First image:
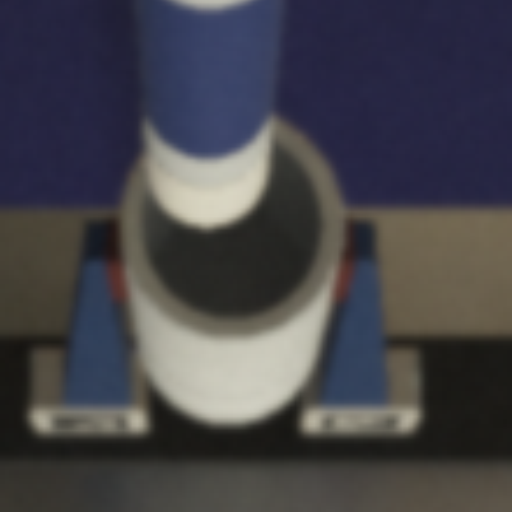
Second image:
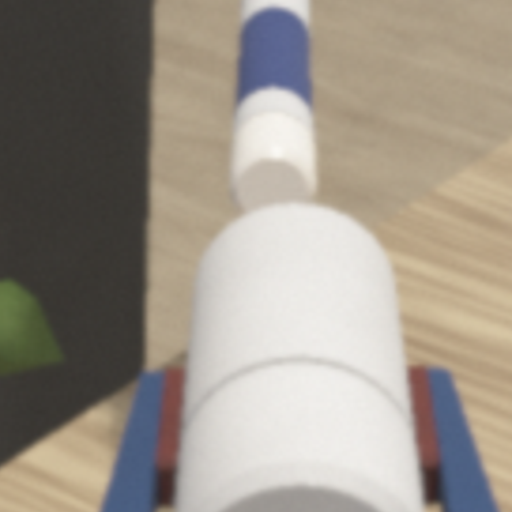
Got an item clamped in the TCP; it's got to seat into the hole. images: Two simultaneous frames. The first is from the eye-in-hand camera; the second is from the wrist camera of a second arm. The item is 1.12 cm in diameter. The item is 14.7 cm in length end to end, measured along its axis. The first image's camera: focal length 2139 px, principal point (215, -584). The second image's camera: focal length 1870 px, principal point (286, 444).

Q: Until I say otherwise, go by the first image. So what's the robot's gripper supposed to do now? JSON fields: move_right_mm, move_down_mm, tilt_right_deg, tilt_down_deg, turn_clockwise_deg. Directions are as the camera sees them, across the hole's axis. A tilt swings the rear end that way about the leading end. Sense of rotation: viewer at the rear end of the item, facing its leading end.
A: {"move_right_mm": 2.5, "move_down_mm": -1.0, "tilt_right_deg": 0, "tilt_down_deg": 1, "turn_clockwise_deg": 0}

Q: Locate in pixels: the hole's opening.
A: (231, 222)

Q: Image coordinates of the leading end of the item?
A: (207, 165)

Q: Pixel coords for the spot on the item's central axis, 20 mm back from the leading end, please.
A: (207, 103)

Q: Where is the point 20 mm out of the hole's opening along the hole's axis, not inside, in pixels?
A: (233, 176)

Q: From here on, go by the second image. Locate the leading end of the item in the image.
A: (272, 190)

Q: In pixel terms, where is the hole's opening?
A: (294, 296)

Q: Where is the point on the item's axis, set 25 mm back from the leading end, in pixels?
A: (273, 123)

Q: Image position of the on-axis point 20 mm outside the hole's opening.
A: (292, 225)

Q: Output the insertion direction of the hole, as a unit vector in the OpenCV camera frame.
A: [0.01, 0.51, -0.86]

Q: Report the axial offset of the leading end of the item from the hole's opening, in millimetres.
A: 28.5

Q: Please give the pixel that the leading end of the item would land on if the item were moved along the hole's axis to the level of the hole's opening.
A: (272, 288)

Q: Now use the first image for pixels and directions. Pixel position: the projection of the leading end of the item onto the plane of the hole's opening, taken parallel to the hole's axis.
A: (207, 232)

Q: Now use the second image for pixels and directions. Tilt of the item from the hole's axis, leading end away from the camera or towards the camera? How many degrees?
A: 1° towards
